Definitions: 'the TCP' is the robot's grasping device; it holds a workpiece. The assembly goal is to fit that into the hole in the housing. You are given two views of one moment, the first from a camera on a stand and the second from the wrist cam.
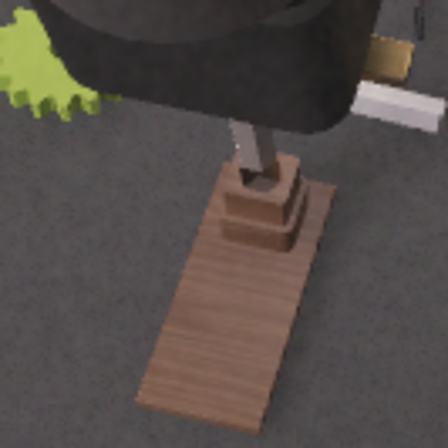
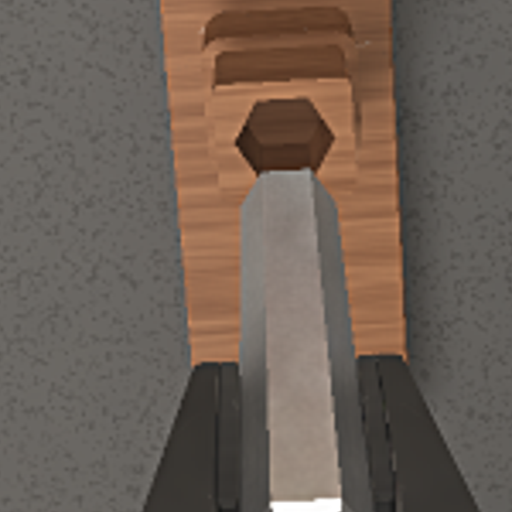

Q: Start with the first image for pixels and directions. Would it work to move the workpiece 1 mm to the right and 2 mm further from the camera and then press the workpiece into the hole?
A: No. Swing the workpiece's rear end 3.6 degrees to the right and 9.4 degrees further from the camera, pivoting on its leading end. Then make that move, and push it straight in.
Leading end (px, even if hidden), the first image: (257, 154)
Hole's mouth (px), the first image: (261, 174)
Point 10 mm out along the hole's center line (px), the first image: (260, 153)
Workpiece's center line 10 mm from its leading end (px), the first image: (253, 138)
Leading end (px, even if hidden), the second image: (287, 200)
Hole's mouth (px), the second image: (284, 140)
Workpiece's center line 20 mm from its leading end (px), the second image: (295, 328)
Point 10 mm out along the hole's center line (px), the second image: (287, 177)
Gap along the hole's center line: 12 mm
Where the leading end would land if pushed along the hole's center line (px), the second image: (284, 153)
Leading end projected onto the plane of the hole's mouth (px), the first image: (259, 179)
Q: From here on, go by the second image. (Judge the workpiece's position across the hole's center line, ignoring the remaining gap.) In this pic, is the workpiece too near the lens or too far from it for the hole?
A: Too far
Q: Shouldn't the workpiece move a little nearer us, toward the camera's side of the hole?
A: Yes
